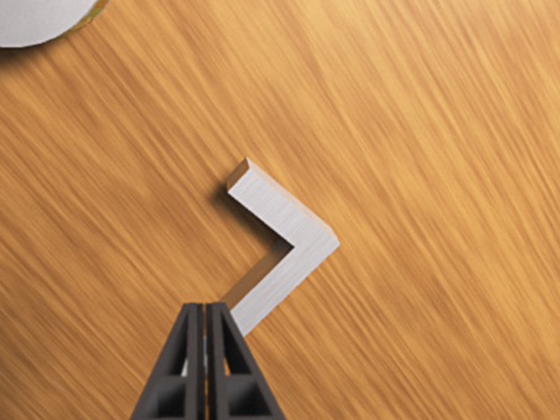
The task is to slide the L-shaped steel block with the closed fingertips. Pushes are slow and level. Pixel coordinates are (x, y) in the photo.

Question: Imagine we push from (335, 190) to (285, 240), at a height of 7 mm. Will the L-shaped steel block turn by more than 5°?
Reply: No
